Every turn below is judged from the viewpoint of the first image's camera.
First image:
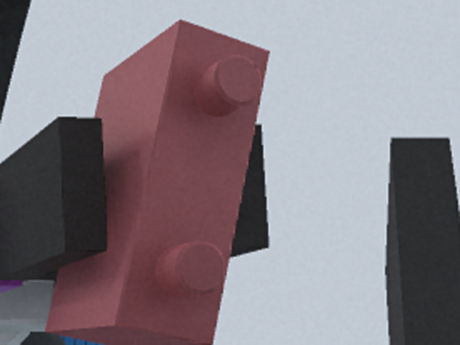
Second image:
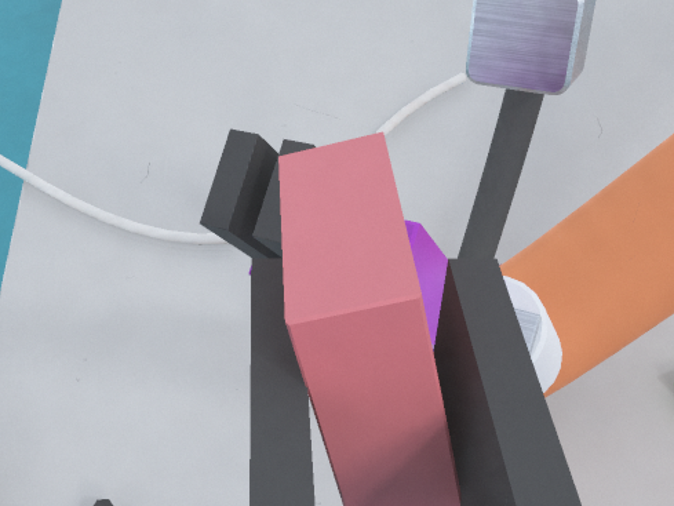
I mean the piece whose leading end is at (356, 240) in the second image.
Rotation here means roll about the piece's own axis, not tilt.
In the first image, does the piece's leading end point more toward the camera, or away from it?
toward
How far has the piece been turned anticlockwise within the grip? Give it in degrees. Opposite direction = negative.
-15.0
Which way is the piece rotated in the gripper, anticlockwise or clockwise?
clockwise
